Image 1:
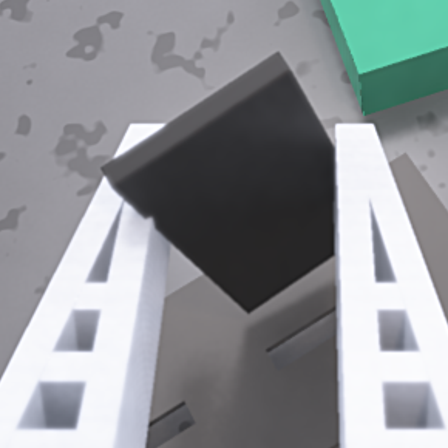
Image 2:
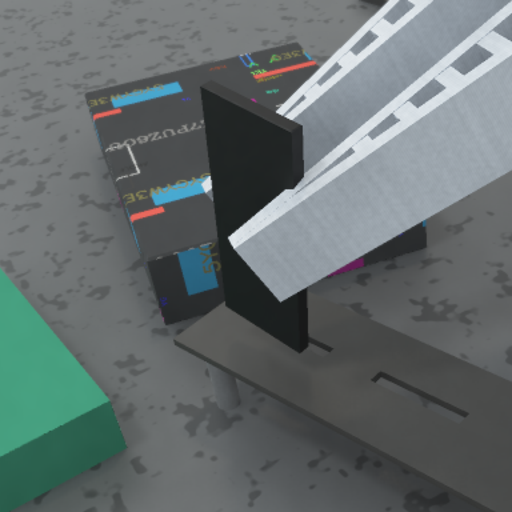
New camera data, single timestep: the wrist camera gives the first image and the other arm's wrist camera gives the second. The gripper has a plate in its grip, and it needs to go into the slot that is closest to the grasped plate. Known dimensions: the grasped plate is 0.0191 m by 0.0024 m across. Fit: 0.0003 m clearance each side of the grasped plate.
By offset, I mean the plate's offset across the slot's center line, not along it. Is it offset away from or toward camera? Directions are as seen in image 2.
Toward

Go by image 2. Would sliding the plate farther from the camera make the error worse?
No

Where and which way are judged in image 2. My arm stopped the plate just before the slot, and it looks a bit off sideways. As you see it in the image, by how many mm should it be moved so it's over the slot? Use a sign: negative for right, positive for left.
-4.3 mm

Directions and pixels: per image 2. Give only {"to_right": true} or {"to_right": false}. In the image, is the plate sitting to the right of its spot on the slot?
{"to_right": false}

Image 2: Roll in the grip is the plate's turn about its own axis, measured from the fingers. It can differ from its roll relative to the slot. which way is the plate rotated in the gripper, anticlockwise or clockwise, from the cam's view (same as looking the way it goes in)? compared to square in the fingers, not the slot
anticlockwise

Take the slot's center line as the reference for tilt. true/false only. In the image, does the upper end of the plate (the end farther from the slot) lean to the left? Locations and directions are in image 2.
false

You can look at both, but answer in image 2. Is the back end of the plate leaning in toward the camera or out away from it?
toward

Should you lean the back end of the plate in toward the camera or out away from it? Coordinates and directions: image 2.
away

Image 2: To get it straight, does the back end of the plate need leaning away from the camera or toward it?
Away from the camera
